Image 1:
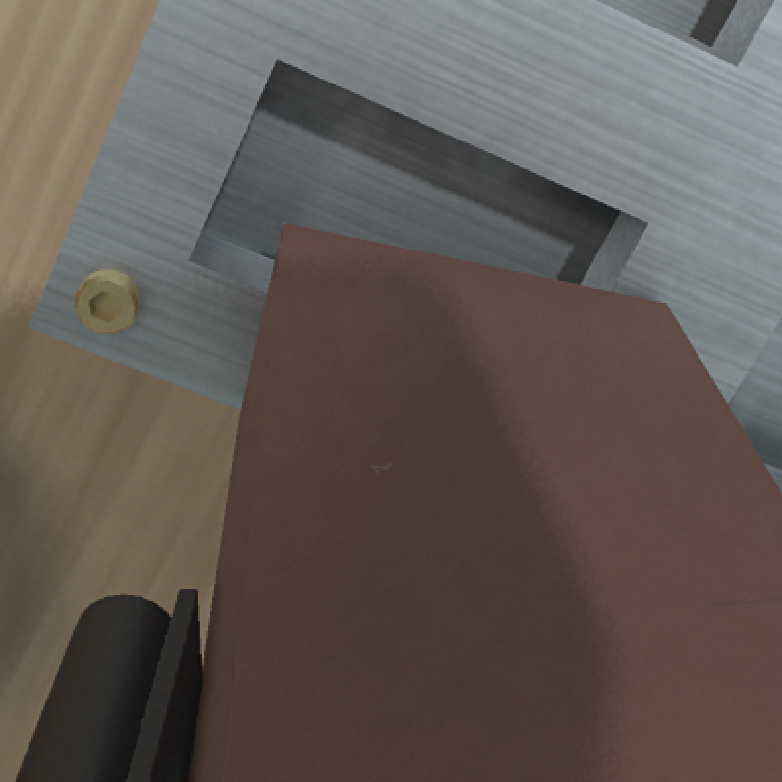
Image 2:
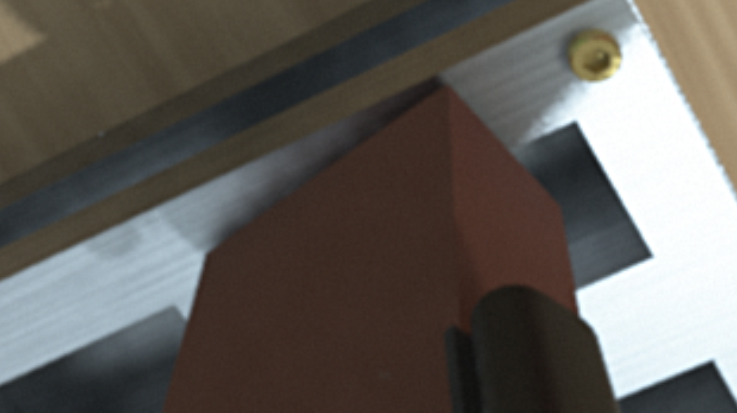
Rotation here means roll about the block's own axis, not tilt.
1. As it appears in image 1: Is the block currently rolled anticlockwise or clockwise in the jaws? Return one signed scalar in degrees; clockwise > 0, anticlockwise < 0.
+14
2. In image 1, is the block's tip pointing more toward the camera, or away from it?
Away
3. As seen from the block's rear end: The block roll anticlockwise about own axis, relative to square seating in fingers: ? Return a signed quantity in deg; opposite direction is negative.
-14
